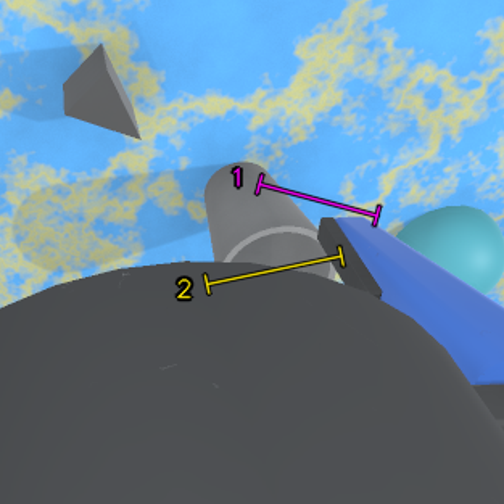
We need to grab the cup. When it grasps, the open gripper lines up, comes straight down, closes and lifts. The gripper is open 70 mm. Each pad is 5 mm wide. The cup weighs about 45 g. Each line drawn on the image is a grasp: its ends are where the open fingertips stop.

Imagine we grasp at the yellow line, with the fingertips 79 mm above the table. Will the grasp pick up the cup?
Yes.
